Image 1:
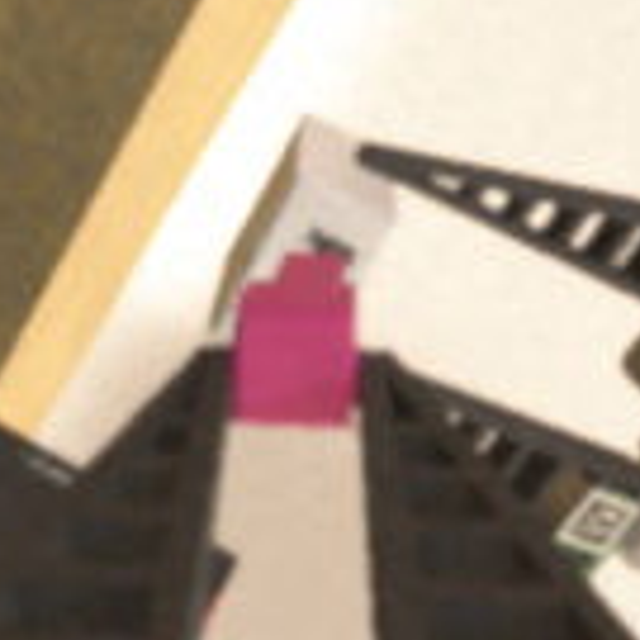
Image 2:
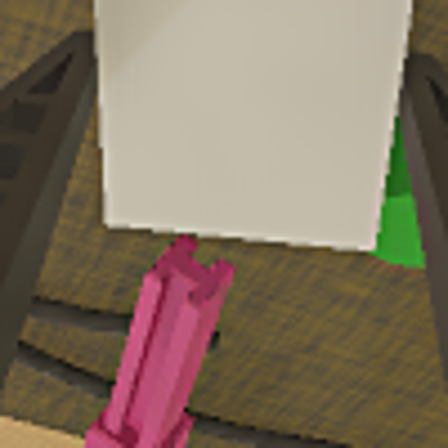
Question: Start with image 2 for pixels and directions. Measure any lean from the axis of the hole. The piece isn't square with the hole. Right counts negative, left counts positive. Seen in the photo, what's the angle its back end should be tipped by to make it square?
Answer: -9.5°

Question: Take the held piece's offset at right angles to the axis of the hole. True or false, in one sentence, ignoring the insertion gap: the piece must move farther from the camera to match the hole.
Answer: False, it must not move farther from the camera.

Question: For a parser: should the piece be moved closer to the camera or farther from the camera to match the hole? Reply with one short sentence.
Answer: It should be moved closer to the camera.

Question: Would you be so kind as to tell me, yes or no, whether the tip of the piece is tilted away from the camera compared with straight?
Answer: No

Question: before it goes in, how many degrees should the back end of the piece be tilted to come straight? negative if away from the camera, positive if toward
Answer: +7.6°

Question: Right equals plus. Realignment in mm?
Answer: 2.5 mm

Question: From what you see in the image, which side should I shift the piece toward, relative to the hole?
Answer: The right
